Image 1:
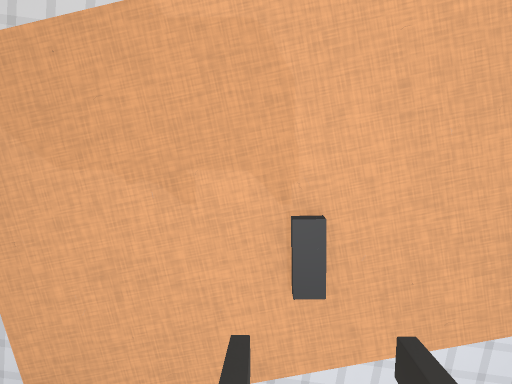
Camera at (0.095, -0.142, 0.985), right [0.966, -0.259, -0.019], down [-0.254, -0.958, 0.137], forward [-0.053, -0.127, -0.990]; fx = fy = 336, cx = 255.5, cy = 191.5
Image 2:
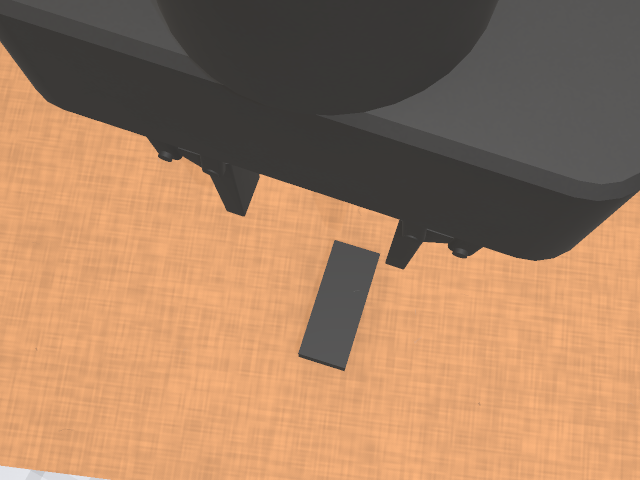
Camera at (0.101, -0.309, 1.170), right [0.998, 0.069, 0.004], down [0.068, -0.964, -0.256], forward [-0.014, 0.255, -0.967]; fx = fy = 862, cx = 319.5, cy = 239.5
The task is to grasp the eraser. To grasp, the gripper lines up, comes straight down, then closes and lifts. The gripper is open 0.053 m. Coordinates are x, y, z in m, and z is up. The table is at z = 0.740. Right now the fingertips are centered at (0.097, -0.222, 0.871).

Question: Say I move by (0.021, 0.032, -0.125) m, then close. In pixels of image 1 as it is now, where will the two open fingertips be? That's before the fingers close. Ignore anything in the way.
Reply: (273, 201) and (346, 201)

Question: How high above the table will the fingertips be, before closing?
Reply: 0.006 m

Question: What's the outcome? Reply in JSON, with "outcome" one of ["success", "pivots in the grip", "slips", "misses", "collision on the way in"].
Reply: {"outcome": "misses"}
